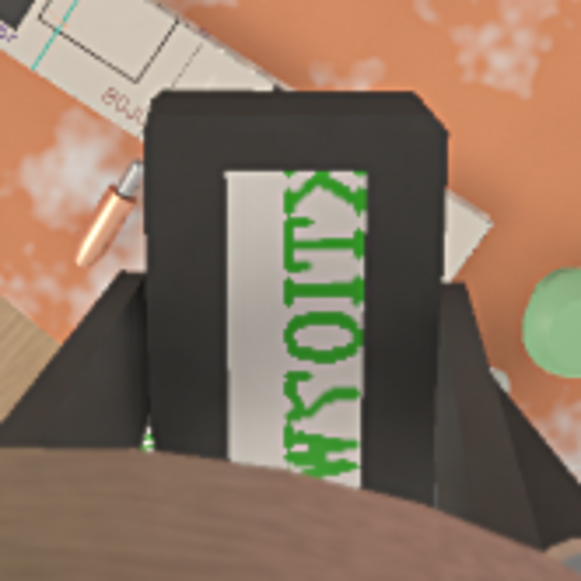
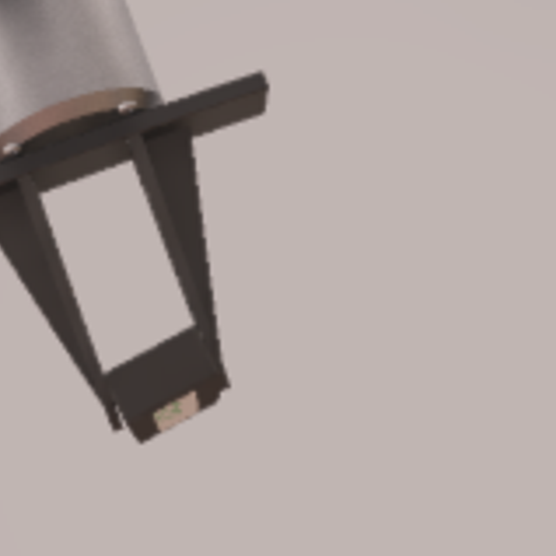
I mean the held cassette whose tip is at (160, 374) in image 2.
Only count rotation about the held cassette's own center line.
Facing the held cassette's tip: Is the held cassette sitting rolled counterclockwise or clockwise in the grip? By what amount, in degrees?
Counterclockwise, 7.6°
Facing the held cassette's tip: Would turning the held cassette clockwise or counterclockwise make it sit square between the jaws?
Clockwise
